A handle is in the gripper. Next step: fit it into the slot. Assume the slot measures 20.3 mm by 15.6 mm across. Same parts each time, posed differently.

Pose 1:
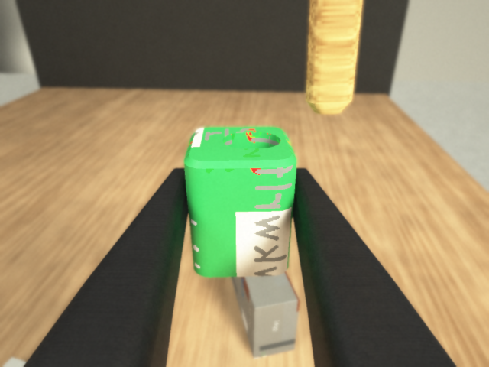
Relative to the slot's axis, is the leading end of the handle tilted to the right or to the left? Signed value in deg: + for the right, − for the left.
2.3

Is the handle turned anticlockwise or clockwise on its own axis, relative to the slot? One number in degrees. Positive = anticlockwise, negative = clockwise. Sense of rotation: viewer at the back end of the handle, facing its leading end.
-2.0
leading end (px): (327, 111)

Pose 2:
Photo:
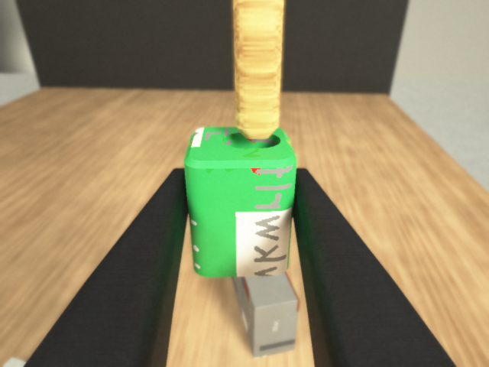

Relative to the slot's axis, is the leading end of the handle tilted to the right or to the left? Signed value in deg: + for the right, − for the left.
0.4

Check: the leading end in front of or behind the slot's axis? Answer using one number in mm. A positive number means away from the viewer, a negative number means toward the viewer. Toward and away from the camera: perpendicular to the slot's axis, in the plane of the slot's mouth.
1.4

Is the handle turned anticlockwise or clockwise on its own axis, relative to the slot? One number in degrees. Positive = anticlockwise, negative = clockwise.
0.0
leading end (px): (257, 136)

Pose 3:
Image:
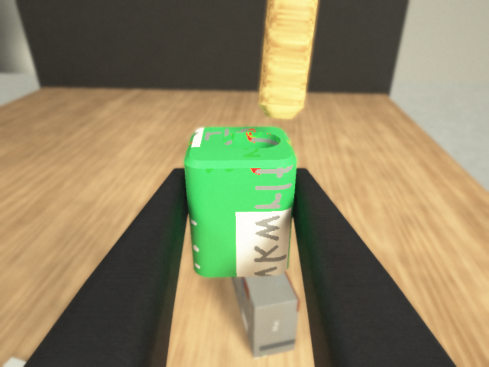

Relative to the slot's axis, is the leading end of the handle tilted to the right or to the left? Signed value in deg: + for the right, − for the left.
-4.1

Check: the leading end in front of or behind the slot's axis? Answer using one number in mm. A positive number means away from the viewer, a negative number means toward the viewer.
-1.3

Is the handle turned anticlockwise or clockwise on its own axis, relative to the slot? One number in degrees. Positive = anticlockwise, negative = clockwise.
1.6
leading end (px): (279, 117)
